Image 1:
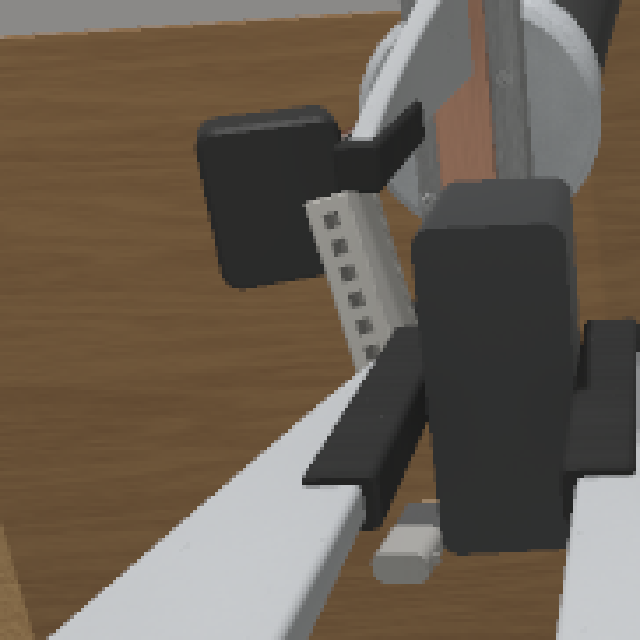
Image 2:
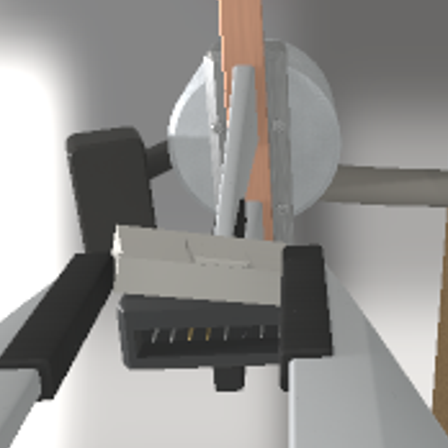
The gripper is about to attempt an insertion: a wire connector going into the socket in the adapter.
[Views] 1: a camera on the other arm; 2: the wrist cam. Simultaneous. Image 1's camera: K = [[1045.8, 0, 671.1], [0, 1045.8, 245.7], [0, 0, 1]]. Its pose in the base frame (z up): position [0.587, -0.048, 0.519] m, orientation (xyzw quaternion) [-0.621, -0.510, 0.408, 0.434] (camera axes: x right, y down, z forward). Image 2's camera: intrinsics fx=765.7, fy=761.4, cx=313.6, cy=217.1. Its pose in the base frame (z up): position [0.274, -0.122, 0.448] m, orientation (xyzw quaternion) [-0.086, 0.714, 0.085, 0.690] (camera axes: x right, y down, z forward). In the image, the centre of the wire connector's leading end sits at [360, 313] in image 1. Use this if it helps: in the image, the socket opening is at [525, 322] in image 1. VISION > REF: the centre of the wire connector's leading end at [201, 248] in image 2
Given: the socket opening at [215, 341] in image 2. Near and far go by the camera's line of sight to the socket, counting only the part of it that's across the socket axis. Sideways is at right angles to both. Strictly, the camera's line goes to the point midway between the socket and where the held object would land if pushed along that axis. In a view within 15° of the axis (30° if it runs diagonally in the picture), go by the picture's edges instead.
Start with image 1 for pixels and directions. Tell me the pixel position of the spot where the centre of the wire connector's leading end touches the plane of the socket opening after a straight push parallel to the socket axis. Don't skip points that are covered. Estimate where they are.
[352, 325]
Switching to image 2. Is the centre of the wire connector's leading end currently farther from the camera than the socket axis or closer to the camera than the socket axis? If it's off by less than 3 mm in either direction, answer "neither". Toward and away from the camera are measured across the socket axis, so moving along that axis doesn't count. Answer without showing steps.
Closer
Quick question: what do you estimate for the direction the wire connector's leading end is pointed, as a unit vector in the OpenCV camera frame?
[-0.30, -0.32, 0.90]
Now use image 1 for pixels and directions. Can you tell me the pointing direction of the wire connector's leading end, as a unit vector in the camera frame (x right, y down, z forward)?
[0.04, 0.02, -1.00]
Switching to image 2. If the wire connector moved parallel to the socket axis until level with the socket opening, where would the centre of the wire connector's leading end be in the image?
[203, 239]
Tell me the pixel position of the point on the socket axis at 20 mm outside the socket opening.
[206, 387]
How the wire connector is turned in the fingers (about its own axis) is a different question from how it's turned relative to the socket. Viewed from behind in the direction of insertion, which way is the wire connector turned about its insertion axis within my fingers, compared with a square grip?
Clockwise
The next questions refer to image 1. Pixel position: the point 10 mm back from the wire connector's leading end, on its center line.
[376, 307]
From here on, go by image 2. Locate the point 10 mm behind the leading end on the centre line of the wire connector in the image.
[209, 265]
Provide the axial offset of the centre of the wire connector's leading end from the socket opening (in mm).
5.1
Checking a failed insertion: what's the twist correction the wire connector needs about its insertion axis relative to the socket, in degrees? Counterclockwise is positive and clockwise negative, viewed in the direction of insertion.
14°
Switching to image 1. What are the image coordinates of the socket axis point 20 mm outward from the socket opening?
[533, 278]
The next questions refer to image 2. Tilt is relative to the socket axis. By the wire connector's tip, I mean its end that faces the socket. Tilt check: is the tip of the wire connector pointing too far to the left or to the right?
left
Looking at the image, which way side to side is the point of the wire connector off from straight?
Left
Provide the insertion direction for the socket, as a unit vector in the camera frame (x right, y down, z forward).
[-0.03, -0.32, 0.95]
